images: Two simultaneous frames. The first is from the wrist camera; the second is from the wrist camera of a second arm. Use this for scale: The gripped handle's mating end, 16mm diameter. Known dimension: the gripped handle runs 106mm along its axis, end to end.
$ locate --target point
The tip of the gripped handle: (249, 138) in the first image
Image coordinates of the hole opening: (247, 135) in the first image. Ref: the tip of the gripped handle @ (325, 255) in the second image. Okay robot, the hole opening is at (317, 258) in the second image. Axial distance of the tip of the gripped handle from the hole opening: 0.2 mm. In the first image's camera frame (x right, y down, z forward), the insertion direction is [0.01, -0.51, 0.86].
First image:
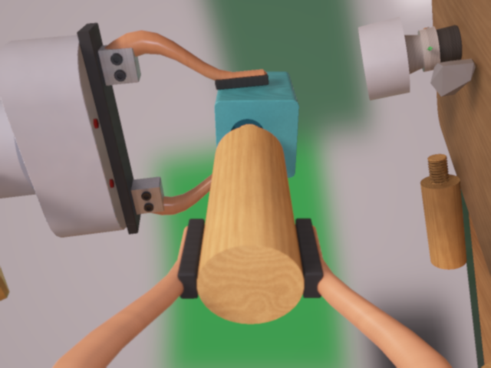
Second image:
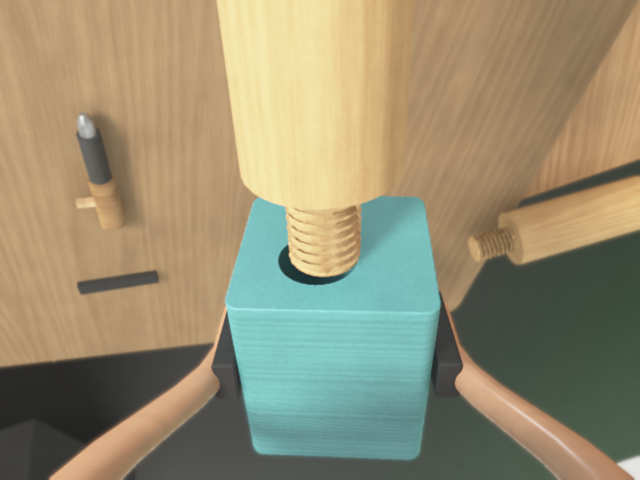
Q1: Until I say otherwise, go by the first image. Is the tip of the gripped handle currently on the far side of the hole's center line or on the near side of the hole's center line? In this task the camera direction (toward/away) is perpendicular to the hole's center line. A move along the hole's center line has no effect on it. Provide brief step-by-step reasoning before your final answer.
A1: The first image: tip at (249, 138), hole at (247, 135)
The second image: tip at (325, 255), hole at (317, 258)
Let g be the gap along the axis, d the offset away from the first image's camera, and s the offset to the right in the first image
s ≈ 1.0 mm
In the first image it looks 1.5 mm out along the axis: 0.4 g + 0.92 d - 0.01 s = 1.5
In the second image it looks 0.7 mm out along the axis: 0.77 g - 0.07 d + 0.63 s = 0.7
Solving: g = 0.2 mm, d = 1.5 mm
Final answer: far side
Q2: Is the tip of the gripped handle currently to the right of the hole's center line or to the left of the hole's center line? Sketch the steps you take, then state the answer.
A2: Tip at (249, 138), hole at (247, 135)
Gap along the axis ≈ 0.2 mm
Pushed straight in, it lands at (249, 137)
Its miss has a component of 2.1 px right
Scale that way ≈ 1.95 px/mm
Offset = 2.1 / 1.95 = 1.1 mm
Final answer: right
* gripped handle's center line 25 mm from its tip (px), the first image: (249, 160)
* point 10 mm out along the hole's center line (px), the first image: (247, 143)
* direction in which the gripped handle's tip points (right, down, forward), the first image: [0.01, -0.51, 0.86]
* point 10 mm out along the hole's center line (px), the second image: (315, 221)
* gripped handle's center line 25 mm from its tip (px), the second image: (321, 155)
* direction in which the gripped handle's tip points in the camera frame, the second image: [0.03, 0.79, 0.61]
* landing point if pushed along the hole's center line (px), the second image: (325, 255)
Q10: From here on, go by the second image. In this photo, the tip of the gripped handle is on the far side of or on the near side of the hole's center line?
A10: far side
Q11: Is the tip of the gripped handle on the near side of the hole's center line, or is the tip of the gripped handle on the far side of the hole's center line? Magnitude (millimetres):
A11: 0.9 mm to the far side
